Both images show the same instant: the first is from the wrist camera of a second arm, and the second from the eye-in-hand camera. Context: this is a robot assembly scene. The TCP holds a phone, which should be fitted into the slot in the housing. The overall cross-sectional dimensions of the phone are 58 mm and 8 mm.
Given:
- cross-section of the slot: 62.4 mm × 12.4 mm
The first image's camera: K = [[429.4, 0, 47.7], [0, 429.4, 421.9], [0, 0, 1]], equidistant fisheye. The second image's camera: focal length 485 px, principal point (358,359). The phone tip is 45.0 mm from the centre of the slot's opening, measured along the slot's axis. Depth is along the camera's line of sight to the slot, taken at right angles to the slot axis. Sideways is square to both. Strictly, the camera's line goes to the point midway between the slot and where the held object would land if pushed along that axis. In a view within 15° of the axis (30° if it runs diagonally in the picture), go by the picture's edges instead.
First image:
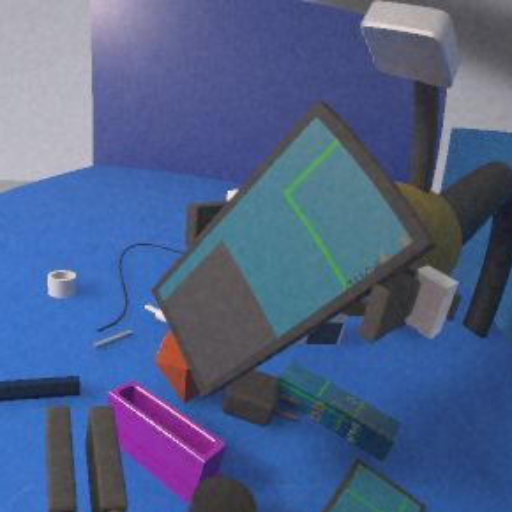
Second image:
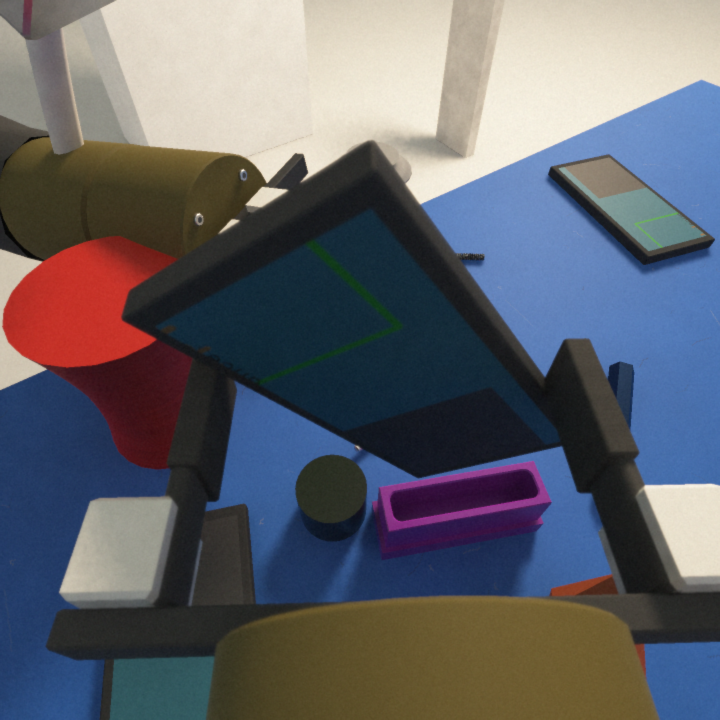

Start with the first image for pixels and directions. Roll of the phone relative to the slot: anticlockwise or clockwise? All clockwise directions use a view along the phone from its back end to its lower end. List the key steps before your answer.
Across its lower end, its midline runs from (156,289) to (207,395)
Matched to the slot, that would run from (148,291) to (214,392)
So it's rolled about 11° clockwise
Answer: clockwise
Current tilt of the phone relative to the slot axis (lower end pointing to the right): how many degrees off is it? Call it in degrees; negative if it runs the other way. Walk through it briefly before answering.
Lower end at (181,340)
50 mm back along its center line: (250,281)
If it were straight, that would be at (195,237)
The difference has a component of 57.4 px to the right
At about 2.47 px/mm, that's 57.4 / 2.47 = 23.2 mm
Its back end leans asin(23.2 / 50) = 28° that way, so its lower end points to the left
Answer: -28
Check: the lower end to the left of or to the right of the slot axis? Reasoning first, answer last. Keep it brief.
Lower end at (181,340), slot at (165,416)
Gap along the axis ≈ 45.0 mm
Pushed straight in, it lands at (168,414)
Its miss has a component of 2.7 px to the right
Scale that way ≈ 1.88 px/mm
Offset = 2.7 / 1.88 = 1.4 mm
Answer: right
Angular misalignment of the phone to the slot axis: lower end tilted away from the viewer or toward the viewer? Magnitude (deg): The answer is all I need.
away, 22°
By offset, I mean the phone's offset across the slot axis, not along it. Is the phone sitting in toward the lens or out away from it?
out
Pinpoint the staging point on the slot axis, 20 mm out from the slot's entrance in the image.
(171,385)
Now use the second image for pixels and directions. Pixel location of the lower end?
(490,451)
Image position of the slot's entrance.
(464,494)
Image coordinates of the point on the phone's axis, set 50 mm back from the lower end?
(422,396)
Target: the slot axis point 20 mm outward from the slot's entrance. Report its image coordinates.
(473,474)
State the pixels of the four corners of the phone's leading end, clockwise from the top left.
(416,459), (574,420), (580,441), (417,477)
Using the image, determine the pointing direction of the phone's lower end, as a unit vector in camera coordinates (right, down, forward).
[0.56, 0.43, 0.71]
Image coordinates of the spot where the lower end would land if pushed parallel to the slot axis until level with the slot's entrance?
(467,501)
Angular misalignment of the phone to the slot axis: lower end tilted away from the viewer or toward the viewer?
away
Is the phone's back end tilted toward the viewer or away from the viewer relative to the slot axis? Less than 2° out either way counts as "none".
toward
